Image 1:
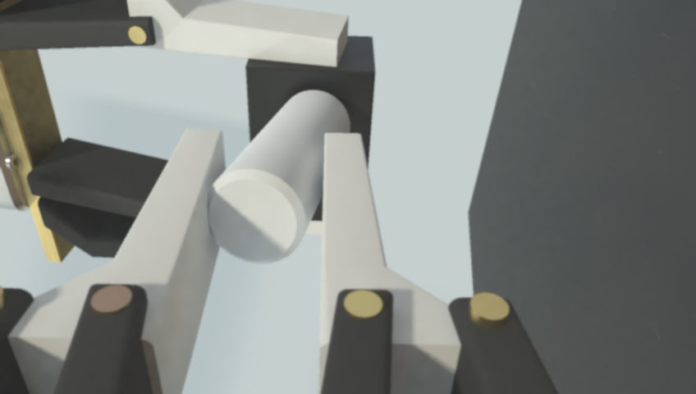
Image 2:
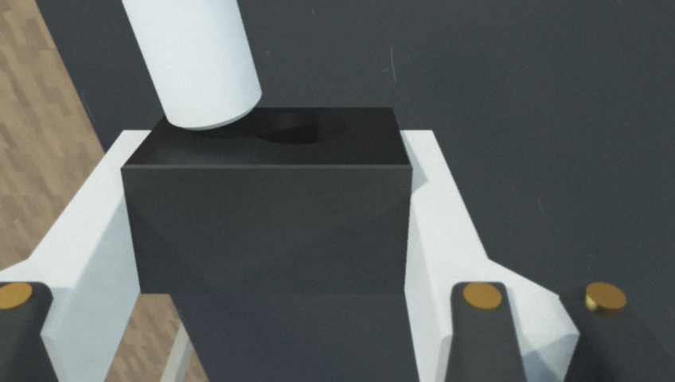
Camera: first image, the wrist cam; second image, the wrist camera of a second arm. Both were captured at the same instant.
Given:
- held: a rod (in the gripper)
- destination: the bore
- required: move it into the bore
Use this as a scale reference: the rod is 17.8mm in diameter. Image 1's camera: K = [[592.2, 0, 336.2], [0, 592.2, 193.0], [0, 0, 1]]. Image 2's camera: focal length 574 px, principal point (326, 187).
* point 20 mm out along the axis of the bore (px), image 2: (296, 18)
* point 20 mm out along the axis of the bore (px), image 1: (316, 210)
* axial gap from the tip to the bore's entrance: 0.38 cm
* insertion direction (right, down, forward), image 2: [0.00, 0.91, 0.42]
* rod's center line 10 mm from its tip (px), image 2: (199, 59)
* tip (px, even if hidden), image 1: (316, 123)

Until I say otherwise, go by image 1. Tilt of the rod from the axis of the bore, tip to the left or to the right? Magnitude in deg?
right, 9 degrees
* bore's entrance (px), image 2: (298, 127)
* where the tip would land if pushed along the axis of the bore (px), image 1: (316, 116)
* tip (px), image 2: (216, 109)
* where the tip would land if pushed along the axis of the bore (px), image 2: (218, 129)
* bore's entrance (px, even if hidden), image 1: (319, 166)

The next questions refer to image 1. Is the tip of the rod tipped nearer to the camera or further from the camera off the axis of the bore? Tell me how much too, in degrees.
further, 10 degrees

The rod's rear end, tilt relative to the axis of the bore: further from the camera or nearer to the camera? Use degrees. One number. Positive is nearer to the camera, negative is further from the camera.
10

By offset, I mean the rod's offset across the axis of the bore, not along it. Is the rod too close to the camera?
Yes.

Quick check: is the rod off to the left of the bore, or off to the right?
It's off to the left.

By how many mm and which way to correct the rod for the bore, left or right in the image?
2.0 mm right
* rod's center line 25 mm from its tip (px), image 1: (293, 157)
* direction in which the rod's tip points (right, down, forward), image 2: [0.19, 0.82, 0.54]

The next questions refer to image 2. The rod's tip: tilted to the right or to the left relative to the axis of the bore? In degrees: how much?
right, 12 degrees

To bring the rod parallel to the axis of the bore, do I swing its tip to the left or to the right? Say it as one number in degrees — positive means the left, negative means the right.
12
